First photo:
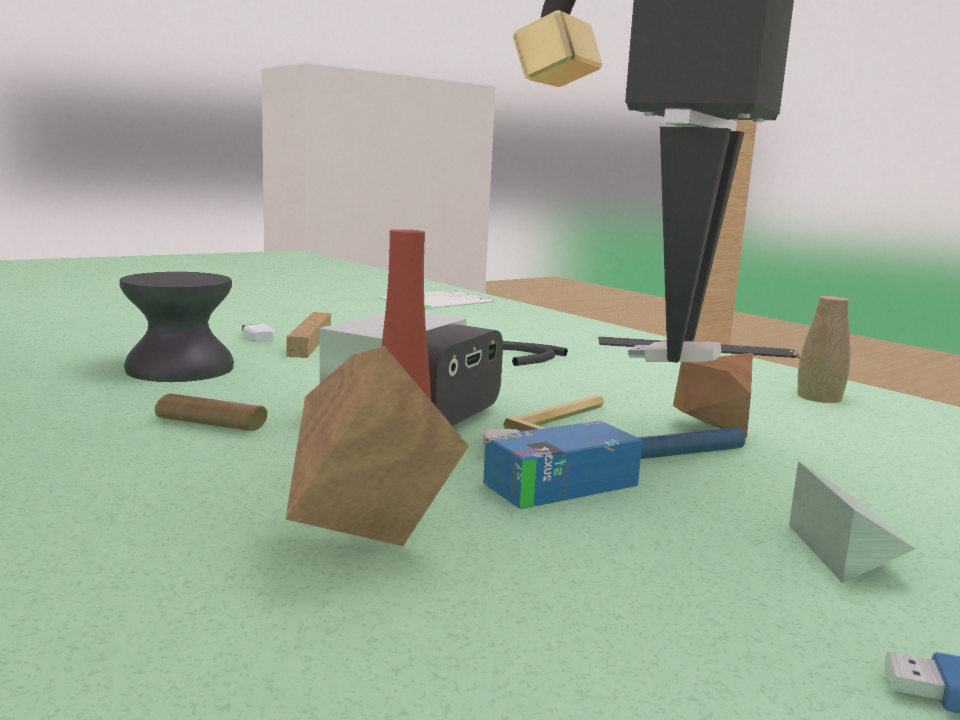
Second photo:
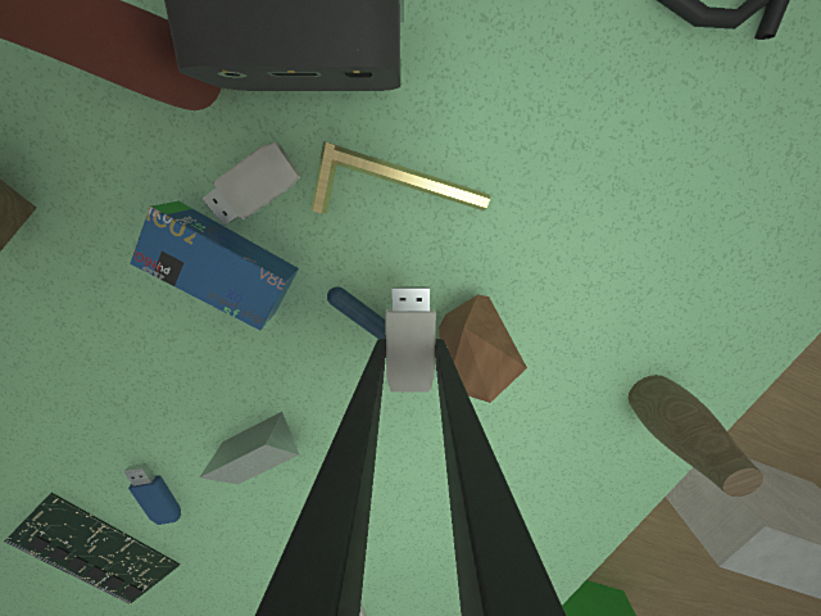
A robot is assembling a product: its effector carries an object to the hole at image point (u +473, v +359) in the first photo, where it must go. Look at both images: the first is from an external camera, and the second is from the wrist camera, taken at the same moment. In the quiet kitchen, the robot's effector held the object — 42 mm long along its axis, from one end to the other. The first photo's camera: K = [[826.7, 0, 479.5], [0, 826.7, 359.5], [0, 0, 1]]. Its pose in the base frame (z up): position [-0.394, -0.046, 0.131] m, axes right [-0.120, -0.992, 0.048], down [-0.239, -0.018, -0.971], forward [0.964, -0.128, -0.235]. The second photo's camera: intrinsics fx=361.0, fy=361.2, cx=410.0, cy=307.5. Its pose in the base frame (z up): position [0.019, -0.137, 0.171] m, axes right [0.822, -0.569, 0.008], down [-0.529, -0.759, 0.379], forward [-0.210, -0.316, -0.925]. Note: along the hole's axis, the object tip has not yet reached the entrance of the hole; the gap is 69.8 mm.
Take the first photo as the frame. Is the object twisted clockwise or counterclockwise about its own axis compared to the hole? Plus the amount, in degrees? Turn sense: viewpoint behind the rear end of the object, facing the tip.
0 deg
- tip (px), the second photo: [411, 287]
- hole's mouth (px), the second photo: [295, 74]
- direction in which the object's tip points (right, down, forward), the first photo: [-0.88, 0.00, 0.48]
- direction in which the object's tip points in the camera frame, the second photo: [0.01, -0.97, -0.23]
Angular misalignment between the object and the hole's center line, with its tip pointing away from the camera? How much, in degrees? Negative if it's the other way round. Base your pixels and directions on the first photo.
3
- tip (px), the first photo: [632, 351]
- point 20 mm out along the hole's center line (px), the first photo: [509, 365]
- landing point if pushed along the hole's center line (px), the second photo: [411, 69]
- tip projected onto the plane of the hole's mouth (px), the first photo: [506, 332]
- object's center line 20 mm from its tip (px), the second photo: [410, 337]
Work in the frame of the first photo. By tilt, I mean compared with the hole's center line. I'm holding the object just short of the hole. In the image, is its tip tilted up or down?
Down
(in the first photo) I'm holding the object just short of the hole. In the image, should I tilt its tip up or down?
Up
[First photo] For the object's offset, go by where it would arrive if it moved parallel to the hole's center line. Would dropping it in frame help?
Yes
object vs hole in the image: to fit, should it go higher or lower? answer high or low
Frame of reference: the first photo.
low
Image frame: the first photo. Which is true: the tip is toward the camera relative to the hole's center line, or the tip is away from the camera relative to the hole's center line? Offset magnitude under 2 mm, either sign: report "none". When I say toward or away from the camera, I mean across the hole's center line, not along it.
away
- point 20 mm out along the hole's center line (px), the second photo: [302, 142]
